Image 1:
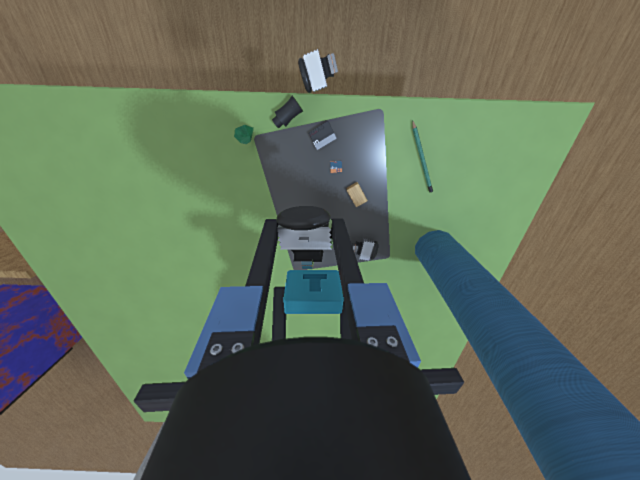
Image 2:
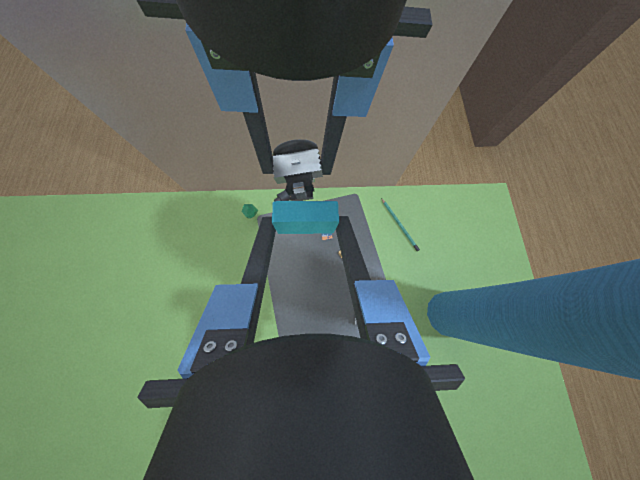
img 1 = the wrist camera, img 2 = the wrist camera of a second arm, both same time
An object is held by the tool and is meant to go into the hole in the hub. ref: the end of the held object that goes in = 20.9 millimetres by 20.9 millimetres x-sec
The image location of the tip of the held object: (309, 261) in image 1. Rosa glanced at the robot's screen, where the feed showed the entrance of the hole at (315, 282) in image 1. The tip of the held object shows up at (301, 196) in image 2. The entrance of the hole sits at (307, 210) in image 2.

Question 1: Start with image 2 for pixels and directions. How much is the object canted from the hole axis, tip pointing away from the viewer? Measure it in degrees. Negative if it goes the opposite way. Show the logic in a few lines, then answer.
Tip at (301, 196)
30 mm back along its center line: (297, 166)
If it were straight, that would be at (300, 166)
The difference has a component of 0.4 px toward the viewer
At about 0.58 px/mm, that's 0.4 / 0.58 = 0.7 mm
Its rear end leans asin(0.7 / 30) = 1° that way, so its tip points away from the viewer
Answer: 1

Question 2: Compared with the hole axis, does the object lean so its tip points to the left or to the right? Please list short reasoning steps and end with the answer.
Tip at (301, 196)
30 mm back along its center line: (297, 166)
If it were straight, that would be at (300, 166)
The difference has a component of 3.5 px to the left
At about 1.1 px/mm, that's 3.5 / 1.1 = 3.2 mm
Its rear end leans asin(3.2 / 30) = 6° that way, so its tip points to the right
Answer: Right

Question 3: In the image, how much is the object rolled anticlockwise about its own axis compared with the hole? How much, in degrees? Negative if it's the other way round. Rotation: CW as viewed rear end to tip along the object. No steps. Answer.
-8

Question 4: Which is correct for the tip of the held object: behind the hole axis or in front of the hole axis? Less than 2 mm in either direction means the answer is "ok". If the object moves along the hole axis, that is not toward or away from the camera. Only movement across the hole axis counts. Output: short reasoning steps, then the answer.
Image 2: tip at (301, 196), hole at (307, 210)
Image 1: tip at (309, 261), hole at (315, 282)
Let g be the gap along the axis, d the offset away from image 2's camera, and s the offset to the right in image 2
s ≈ -5.3 mm
In image 2 it looks 12.0 mm out along the axis: 0.94 g - 0.33 d = 12.0
In image 1 it looks 17.8 mm out along the axis: 0.72 g + 0.7 d + 0.02 s = 17.8
Solving: g = 16.0 mm, d = 9.1 mm
Answer: Behind

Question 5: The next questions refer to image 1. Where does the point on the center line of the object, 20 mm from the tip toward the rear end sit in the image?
(306, 243)

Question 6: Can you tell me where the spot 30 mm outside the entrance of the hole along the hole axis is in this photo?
(315, 255)

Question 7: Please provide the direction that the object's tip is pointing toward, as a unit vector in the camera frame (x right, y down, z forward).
[0.08, 0.82, 0.57]

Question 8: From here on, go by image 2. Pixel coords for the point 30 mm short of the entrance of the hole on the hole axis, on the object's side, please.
(306, 177)

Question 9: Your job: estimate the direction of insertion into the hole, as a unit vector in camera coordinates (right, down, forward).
[0.03, 0.98, -0.20]

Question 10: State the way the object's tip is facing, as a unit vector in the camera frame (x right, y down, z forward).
[0.13, 0.98, -0.17]

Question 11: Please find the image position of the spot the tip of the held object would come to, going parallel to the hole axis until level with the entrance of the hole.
(301, 214)

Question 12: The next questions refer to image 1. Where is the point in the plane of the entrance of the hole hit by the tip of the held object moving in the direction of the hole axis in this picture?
(309, 275)

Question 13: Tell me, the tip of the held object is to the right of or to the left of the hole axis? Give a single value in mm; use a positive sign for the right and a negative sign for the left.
-5.4

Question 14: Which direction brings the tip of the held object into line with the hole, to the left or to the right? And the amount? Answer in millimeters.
5.4 mm right
